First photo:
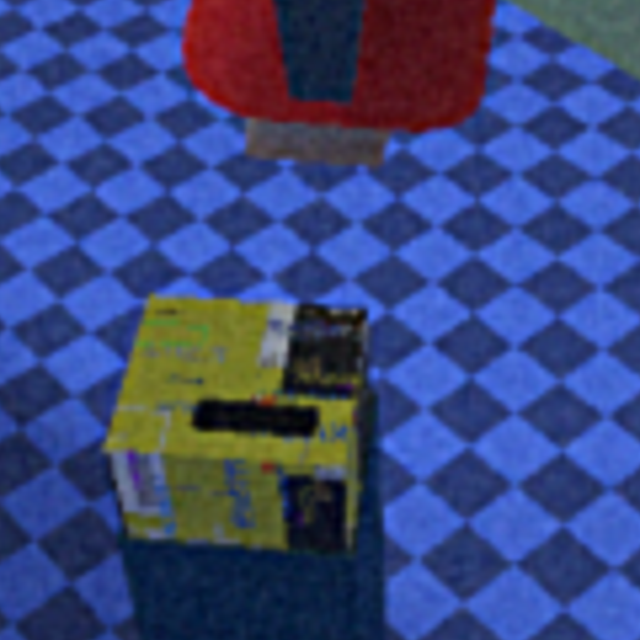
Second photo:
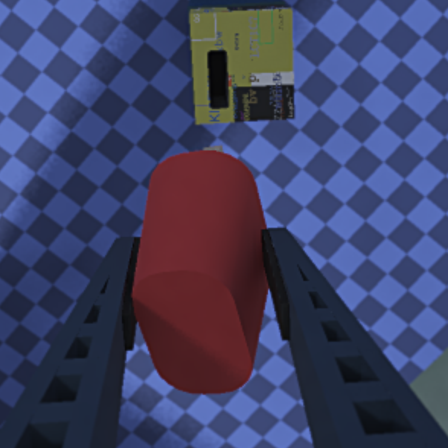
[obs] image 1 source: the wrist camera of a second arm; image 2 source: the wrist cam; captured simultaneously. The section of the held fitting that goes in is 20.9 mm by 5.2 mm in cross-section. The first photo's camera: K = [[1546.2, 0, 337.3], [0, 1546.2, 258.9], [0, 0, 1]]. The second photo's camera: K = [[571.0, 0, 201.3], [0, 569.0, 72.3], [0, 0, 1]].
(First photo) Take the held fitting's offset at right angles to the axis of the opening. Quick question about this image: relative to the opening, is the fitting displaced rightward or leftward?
It's displaced rightward.
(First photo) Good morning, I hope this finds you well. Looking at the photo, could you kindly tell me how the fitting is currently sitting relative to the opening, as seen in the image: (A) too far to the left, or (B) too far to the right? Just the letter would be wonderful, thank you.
B
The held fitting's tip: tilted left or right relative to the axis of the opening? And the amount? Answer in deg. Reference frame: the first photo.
11° left
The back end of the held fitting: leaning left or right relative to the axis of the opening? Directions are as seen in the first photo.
Right
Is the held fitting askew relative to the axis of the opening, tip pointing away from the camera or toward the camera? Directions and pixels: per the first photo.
Away
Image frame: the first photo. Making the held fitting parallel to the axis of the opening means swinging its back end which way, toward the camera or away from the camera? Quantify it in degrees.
11° away
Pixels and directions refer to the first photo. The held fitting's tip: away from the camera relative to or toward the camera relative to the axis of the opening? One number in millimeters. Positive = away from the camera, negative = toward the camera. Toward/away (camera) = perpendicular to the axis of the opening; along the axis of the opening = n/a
-5
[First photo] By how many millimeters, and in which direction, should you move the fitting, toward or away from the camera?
5 mm away from the camera
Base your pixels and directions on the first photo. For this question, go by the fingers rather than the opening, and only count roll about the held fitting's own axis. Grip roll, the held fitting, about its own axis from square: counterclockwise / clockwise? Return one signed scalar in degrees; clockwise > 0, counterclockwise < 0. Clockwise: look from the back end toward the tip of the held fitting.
-11
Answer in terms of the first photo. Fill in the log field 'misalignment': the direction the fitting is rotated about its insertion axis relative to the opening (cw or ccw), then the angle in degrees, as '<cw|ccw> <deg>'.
ccw 10
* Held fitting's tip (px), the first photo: (312, 150)
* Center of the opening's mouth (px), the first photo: (255, 417)
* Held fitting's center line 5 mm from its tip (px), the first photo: (317, 128)
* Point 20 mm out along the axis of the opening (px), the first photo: (246, 344)
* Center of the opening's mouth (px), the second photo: (218, 79)
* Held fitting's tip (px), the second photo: (221, 176)
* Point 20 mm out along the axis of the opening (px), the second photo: (220, 90)
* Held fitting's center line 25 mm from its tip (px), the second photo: (210, 234)
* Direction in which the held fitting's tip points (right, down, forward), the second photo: [0.13, -0.40, 0.91]
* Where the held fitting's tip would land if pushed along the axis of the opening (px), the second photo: (214, 115)
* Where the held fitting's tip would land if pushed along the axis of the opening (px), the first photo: (332, 432)
